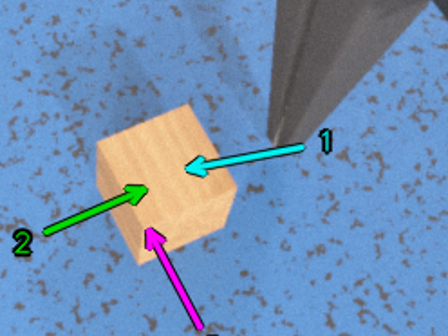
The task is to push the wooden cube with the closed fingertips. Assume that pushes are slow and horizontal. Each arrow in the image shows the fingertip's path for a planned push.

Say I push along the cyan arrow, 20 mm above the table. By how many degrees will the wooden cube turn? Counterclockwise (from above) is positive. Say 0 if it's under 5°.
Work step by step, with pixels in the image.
The push goes from (301, 147) to (188, 168).
In the image, it goes mostly left.
The center of mass is at (162, 186). Projected to the push's height, it's at (163, 177).
The push's line passes through the center of mass.
Pushing left, through the center of mass, slides it with almost no turn.
Answer: 0
